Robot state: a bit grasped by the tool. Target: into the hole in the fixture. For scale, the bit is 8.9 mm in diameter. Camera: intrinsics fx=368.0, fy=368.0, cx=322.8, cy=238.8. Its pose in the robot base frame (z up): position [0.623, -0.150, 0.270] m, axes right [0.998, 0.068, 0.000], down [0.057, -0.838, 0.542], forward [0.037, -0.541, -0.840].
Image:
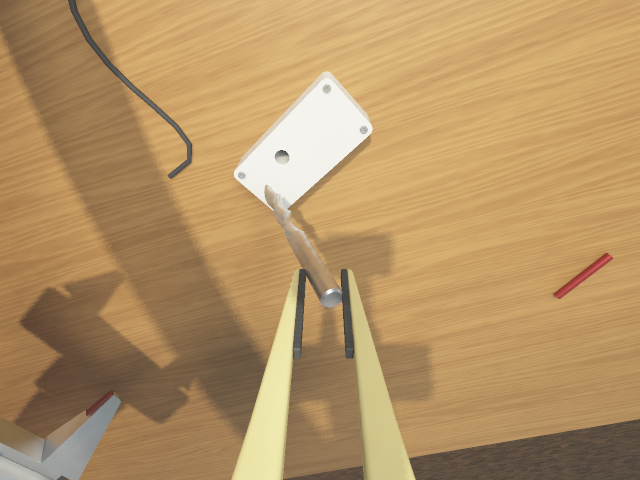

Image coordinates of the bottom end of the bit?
(269,190)
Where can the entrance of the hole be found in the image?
(282,157)
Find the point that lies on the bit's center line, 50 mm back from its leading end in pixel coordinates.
(293,231)
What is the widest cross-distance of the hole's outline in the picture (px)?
15 px
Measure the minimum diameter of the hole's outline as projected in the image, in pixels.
14 px
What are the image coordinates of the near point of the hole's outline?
(284,150)
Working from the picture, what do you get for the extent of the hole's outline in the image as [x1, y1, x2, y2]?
[274, 150, 289, 164]
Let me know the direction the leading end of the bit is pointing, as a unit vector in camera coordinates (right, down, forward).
[-0.34, -0.49, 0.80]
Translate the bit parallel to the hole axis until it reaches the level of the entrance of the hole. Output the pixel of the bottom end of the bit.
(277,161)
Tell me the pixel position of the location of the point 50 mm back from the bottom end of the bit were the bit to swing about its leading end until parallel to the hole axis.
(256,236)
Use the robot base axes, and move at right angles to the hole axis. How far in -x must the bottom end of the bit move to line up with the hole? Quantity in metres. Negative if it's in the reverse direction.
-0.0030
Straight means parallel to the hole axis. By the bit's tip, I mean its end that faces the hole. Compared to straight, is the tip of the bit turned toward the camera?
No
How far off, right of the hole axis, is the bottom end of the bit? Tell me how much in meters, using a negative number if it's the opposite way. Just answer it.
-0.0021
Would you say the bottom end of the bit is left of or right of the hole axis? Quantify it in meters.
Left, 0.0021 m
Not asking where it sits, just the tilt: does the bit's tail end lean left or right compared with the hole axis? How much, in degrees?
Right, 18.6°
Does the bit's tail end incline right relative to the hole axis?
Yes
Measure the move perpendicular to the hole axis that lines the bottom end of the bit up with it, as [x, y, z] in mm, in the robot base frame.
[3.0, 3.1, 0.0]
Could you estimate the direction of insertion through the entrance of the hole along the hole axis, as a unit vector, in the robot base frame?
[0.00, 0.00, -1.00]
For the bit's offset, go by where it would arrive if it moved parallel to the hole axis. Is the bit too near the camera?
No
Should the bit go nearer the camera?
Yes
